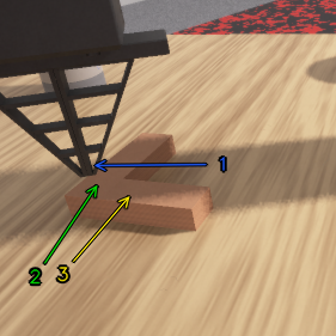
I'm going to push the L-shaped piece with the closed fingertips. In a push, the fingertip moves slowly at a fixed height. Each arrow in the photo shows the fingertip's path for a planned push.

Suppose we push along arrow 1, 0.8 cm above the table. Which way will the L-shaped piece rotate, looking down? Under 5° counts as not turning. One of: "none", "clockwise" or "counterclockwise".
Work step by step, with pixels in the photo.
The push goes from (206, 164) to (95, 165).
In the photo, it goes mostly left.
The center of mass is at (137, 183).
The push's line passes above the center of mass.
Pushing left, above the center of mass, turns it counterclockwise.
Answer: counterclockwise
